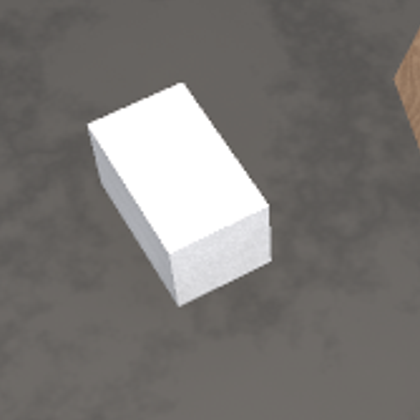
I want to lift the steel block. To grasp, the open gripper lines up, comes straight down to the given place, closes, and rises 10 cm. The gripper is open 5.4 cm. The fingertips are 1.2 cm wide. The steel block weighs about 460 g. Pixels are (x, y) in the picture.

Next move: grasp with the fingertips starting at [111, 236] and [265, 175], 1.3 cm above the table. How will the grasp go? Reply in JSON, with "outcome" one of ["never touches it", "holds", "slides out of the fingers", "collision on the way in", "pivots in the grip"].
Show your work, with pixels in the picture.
Way in: clear.
The fingers overlap it by 1.8 cm from their tips.
Width at the pads: 3.4 cm
Once gripped, the pads press on it head-on.
Weight: about 460 g
Center of mass: [180, 193], 0.4 cm horizontally from the middle of where it's gripped
The pads can hold that.
Answer: {"outcome": "holds"}
